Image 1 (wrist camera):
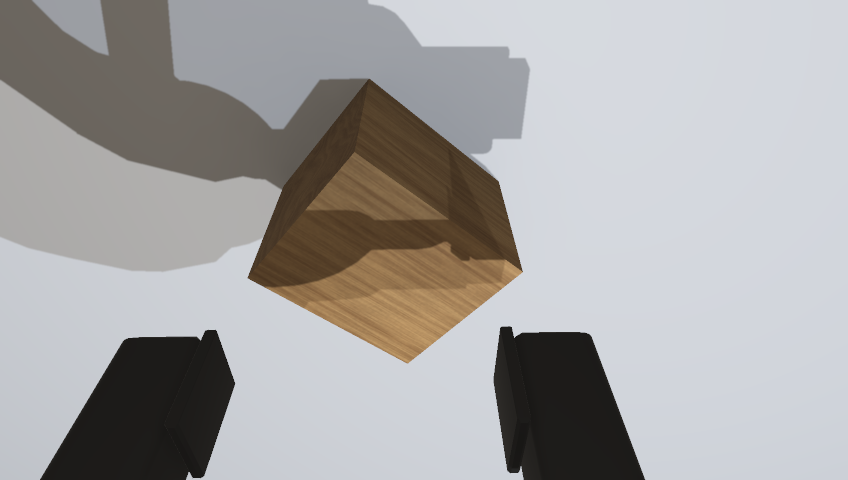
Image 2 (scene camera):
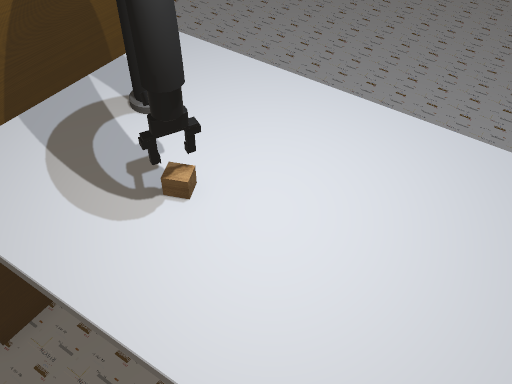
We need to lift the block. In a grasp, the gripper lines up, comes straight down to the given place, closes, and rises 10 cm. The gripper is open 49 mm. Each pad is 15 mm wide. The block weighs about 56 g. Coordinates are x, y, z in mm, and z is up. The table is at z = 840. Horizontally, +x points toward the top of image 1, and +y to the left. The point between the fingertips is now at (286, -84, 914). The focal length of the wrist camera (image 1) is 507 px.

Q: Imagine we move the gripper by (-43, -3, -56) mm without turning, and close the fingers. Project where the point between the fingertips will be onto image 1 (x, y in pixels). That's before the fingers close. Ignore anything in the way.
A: (394, 306)

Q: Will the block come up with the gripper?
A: No.
